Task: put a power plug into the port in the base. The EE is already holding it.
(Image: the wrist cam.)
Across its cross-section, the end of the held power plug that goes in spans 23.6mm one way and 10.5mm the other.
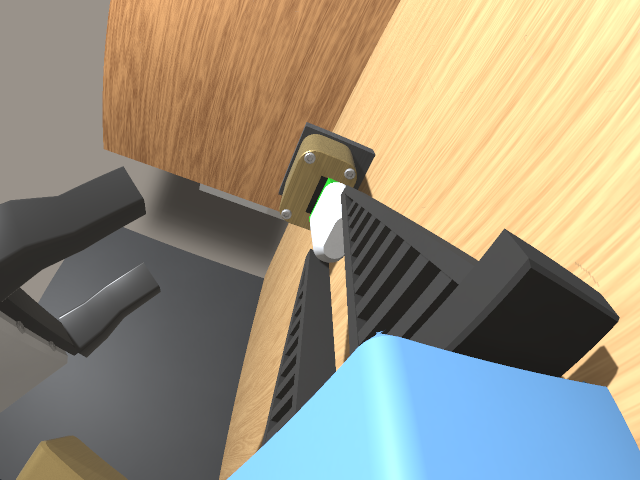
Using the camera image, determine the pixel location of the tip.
(327, 201)
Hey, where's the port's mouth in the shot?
(322, 197)
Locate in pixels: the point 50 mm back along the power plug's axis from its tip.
(340, 238)
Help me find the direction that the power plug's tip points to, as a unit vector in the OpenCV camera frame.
[-0.10, -0.37, 0.92]
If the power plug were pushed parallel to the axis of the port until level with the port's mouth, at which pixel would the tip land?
(327, 191)
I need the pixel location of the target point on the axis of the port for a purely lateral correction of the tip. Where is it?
(322, 208)
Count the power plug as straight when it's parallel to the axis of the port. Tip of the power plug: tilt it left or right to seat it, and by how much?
Right by 5°
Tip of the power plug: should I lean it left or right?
Right.
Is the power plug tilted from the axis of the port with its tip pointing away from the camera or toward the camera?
Away
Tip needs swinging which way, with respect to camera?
Toward the camera.
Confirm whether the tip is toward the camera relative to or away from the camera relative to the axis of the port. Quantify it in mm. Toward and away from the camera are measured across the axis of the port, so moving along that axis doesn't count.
Toward, 3.8 mm
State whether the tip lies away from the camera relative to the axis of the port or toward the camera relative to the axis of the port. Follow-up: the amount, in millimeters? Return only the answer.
Toward, 3.8 mm
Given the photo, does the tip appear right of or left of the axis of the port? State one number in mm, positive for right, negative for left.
+2.9
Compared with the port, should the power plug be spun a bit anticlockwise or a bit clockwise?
anticlockwise
